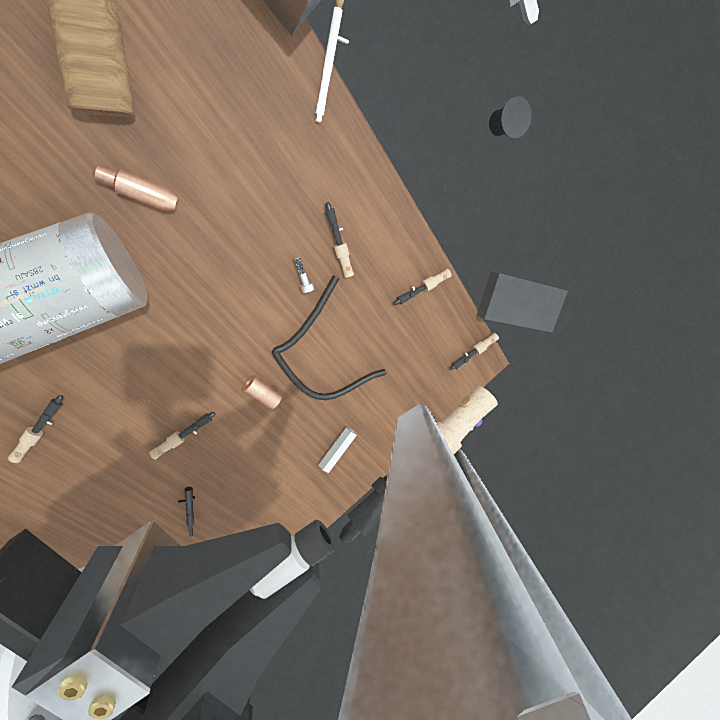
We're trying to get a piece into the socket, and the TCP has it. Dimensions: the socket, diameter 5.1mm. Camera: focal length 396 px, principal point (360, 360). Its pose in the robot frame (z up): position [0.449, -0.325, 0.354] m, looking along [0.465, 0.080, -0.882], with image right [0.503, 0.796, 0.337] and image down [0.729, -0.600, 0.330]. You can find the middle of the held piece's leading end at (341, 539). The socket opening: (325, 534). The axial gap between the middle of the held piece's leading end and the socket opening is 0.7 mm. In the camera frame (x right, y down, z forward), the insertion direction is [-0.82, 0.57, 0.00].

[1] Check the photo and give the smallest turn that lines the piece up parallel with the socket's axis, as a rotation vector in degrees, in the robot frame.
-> [13, 0, -1]

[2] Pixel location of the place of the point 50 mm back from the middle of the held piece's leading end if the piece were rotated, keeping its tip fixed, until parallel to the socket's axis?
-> (482, 443)

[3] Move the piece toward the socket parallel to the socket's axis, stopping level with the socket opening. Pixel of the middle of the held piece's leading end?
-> (339, 541)

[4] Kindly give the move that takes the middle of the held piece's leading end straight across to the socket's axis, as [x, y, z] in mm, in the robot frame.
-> [-8.9, -0.3, 3.6]

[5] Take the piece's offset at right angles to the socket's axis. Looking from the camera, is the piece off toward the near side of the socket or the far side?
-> Far side

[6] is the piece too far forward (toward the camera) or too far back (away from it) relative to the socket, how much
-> too far back, 8.9 mm

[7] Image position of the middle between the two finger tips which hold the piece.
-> (431, 436)

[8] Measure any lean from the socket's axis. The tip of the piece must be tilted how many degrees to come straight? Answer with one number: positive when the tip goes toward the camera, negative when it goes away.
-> -8°

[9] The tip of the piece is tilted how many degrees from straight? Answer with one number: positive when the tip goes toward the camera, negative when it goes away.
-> +8°

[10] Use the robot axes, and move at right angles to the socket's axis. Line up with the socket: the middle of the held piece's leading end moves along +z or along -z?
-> +z

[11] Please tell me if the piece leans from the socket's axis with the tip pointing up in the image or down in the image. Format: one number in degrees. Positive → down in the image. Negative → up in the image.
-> 10

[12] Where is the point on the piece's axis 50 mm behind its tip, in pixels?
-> (459, 423)

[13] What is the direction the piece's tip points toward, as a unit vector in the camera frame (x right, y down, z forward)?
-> [-0.73, 0.66, -0.18]
